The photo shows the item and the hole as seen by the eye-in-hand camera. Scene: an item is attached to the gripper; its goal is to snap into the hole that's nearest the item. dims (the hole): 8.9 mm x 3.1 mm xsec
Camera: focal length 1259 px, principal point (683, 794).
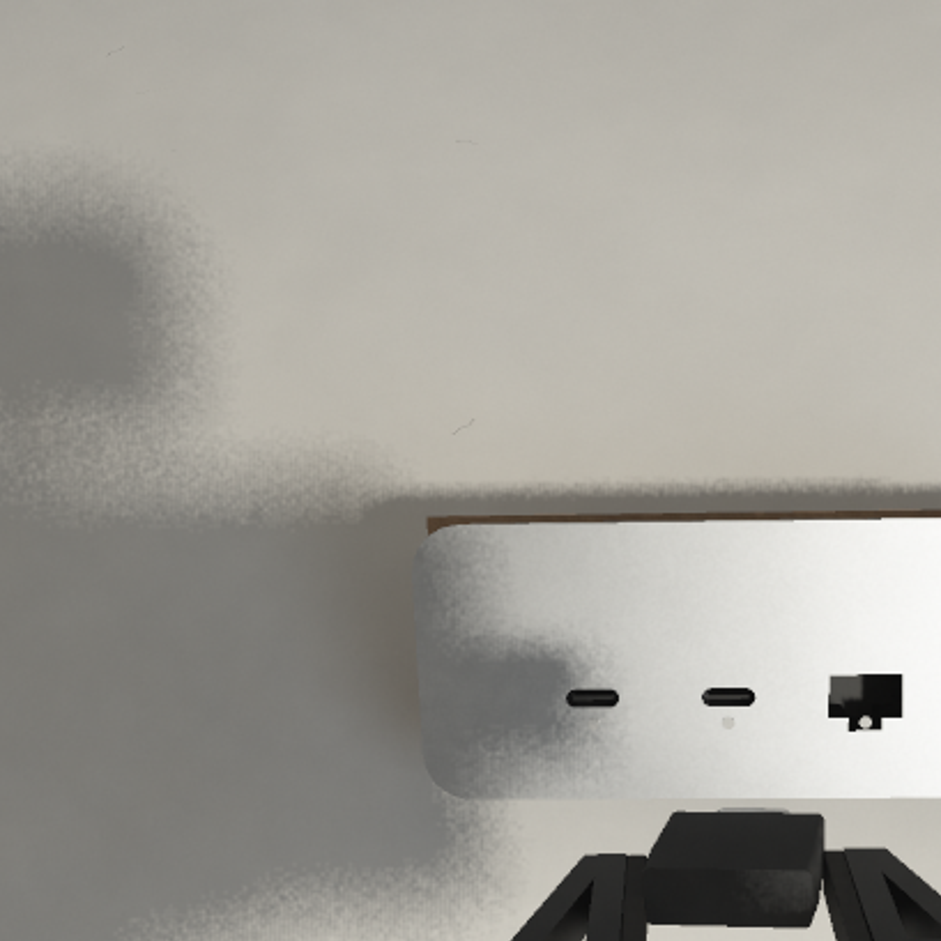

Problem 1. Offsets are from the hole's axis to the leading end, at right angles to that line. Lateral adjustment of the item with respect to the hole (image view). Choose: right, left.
Left

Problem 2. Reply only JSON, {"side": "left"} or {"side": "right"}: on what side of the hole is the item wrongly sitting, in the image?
{"side": "right"}

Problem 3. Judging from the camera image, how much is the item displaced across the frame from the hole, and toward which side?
3 mm toward the right

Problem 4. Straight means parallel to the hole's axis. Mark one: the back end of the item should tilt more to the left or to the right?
right

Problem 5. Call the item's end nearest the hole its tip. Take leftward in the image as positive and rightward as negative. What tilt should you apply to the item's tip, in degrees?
6°

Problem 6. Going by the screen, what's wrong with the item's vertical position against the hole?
It's low
